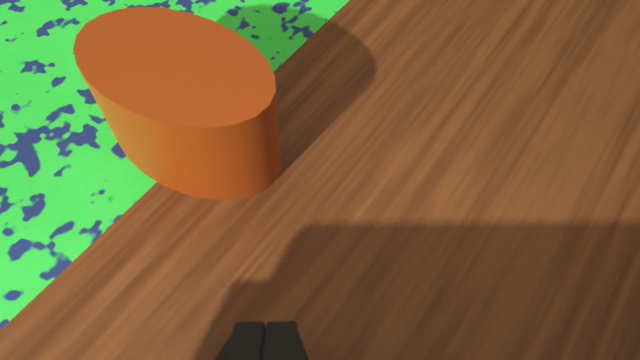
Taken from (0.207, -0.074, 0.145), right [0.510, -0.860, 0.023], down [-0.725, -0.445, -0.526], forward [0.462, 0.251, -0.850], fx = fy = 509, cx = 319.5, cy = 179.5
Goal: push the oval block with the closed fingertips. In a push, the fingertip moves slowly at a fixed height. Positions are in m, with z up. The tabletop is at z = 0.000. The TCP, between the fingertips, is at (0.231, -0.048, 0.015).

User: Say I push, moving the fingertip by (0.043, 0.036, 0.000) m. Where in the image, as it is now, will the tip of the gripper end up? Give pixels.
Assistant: (246, 153)

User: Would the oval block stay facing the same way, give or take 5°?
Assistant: No.
